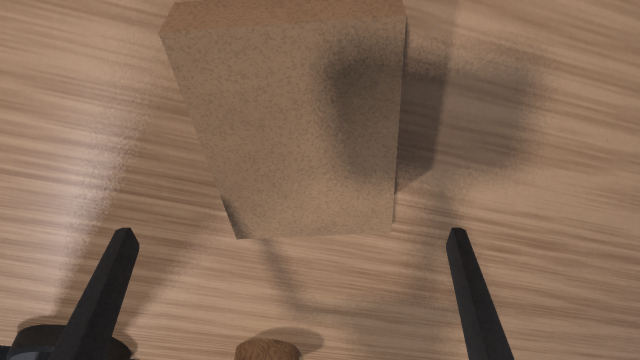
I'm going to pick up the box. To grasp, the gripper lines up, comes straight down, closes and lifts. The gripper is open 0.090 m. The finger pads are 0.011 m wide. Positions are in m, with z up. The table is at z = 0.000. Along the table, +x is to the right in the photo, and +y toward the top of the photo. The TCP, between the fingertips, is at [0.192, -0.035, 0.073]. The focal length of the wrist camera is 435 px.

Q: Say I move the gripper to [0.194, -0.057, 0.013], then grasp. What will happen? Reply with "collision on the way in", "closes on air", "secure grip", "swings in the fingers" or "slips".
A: secure grip

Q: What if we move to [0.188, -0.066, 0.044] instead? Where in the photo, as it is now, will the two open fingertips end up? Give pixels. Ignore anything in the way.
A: [169, 221] and [405, 221]

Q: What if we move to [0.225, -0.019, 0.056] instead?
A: [249, 155] and [567, 155]

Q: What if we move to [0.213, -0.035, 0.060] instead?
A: [213, 203] and [507, 203]
